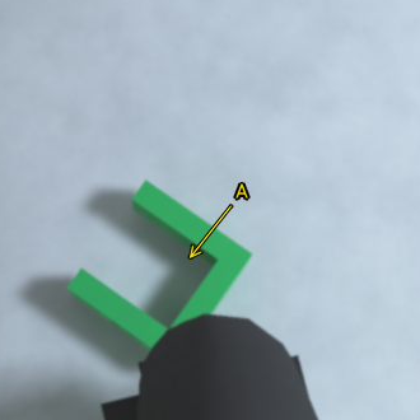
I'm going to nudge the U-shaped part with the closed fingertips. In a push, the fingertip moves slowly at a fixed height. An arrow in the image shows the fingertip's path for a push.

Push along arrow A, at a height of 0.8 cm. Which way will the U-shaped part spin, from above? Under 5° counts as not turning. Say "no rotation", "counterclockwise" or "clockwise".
no rotation
